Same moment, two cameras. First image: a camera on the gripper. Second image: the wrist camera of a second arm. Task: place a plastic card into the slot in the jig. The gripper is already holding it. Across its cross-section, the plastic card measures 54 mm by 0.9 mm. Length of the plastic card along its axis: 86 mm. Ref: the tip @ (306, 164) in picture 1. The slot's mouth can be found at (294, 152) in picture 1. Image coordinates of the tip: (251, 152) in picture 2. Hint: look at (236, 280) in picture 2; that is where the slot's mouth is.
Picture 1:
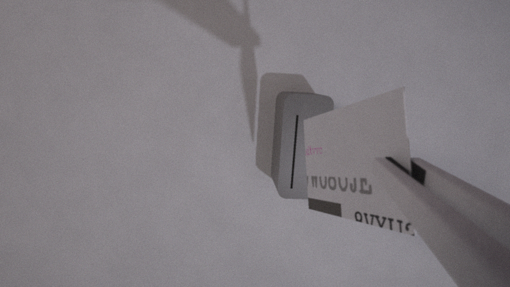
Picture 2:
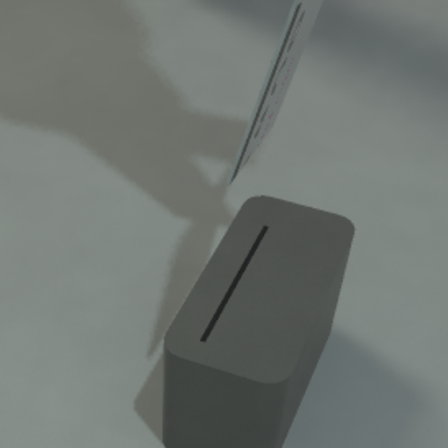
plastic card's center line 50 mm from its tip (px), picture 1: (353, 162)
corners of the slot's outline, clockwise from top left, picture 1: (296, 116), (298, 116), (292, 187), (290, 187)
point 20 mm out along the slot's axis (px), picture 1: (300, 159)
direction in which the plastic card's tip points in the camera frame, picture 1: [-0.27, 0.08, 0.96]
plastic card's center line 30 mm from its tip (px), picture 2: (301, 24)
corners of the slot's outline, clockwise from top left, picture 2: (263, 226), (268, 228), (206, 340), (200, 339)
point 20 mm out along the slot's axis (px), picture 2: (242, 220)
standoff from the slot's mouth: 38.6 mm
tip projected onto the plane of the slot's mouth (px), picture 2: (238, 276)
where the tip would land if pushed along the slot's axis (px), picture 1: (294, 150)

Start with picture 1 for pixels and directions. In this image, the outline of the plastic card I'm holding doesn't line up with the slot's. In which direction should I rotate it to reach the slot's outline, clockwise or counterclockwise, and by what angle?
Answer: Clockwise, 3.3°.

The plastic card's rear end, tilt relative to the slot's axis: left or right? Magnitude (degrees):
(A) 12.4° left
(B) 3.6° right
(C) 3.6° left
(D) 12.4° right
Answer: D

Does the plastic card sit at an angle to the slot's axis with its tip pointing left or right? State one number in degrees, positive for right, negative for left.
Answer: -12.4

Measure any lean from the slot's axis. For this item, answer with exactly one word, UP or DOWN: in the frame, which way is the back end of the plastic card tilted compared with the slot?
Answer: UP

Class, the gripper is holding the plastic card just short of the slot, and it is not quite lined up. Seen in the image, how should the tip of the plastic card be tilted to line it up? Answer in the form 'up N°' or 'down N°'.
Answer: up 15.2°

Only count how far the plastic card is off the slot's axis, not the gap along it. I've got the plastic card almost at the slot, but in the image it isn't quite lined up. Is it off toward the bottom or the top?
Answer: top

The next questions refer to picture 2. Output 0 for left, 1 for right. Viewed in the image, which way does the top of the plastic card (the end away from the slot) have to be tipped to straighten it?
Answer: 0

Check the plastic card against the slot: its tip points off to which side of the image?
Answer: Left
